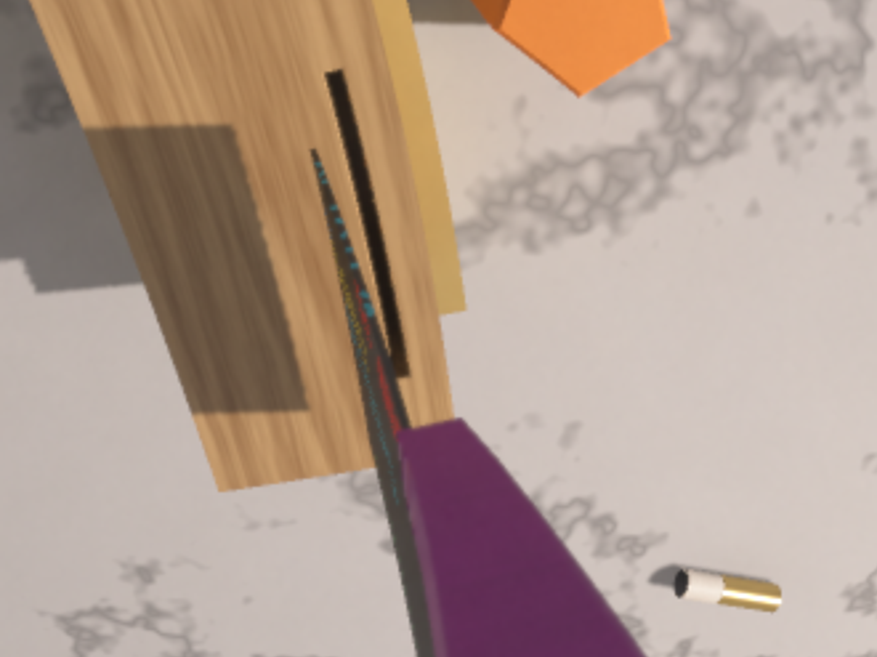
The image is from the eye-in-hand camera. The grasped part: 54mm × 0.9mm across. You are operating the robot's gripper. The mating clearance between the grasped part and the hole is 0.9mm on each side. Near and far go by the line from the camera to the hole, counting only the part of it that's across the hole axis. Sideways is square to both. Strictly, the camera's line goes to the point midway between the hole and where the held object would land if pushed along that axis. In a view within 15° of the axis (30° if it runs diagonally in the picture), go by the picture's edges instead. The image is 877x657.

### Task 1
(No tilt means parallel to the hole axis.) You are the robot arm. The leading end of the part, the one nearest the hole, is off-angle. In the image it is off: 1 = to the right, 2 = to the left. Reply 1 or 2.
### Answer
2

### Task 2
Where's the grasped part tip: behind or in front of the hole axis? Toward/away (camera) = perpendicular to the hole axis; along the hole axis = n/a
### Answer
Behind

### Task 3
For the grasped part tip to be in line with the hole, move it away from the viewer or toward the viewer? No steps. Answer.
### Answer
Toward

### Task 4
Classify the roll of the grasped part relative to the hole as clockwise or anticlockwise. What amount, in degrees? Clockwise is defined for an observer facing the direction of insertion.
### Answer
Clockwise, 1.6°

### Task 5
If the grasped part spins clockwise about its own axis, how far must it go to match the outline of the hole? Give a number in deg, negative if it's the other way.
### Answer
-1.6
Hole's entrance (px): (373, 237)
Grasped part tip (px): (347, 307)
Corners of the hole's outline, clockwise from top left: (323, 73), (341, 69), (409, 377), (394, 379)
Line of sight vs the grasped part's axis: 34.3°
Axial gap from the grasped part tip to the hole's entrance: 8.1 mm
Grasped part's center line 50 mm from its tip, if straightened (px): (372, 550)
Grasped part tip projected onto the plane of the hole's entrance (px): (343, 279)
